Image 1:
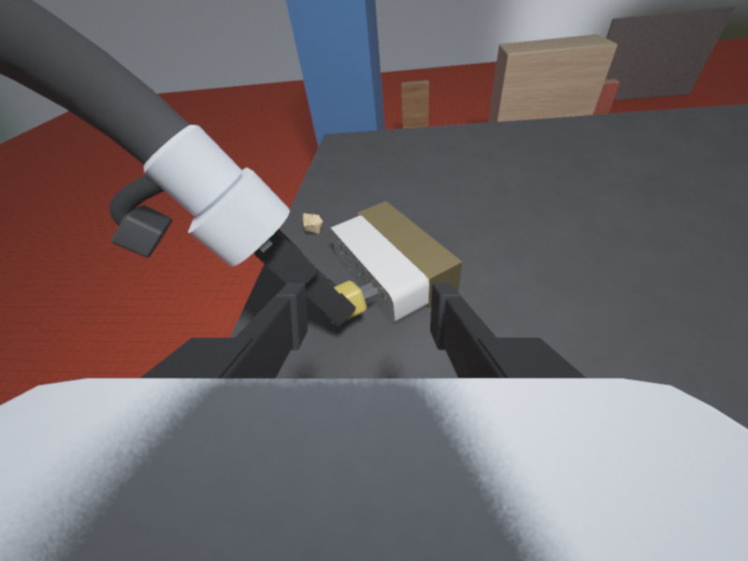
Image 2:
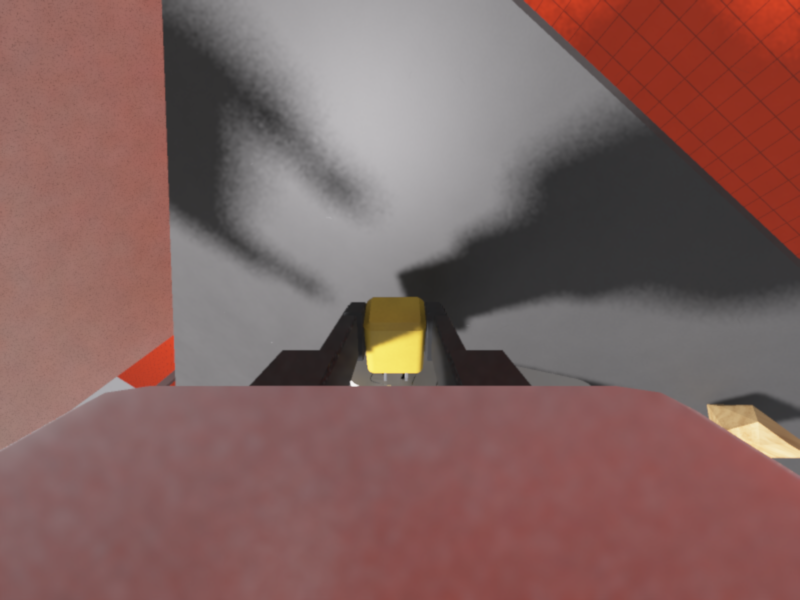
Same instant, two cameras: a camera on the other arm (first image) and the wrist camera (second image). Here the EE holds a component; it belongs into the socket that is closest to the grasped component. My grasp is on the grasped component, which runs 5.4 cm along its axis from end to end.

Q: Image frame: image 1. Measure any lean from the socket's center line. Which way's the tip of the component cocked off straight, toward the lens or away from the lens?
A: Toward
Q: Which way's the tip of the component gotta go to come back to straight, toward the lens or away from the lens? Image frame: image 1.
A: Away
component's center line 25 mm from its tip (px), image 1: (352, 297)
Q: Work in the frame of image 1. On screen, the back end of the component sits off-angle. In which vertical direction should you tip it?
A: Down
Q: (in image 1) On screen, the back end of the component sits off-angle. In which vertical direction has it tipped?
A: Up
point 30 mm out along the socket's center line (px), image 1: (353, 304)
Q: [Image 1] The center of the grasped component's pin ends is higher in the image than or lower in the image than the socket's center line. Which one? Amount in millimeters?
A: higher, 5 mm
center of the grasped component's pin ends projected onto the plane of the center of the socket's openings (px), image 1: (377, 286)
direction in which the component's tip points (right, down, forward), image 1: [0.88, -0.39, 0.26]
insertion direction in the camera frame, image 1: [0.86, -0.42, 0.30]
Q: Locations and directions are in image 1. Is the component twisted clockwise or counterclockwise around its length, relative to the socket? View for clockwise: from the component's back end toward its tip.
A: counterclockwise
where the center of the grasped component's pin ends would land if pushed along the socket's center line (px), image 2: (396, 379)
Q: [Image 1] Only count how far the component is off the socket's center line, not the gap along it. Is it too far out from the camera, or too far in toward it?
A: Too far in toward the camera, 2 mm.
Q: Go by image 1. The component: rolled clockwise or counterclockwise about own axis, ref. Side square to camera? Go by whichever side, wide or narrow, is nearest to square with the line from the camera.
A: clockwise
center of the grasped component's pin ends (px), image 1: (375, 287)
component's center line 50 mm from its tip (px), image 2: (395, 315)
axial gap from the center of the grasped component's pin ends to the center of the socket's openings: 3 mm
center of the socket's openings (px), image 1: (379, 291)
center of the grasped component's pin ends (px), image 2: (396, 377)
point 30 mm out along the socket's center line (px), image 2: (391, 338)
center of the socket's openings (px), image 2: (394, 372)
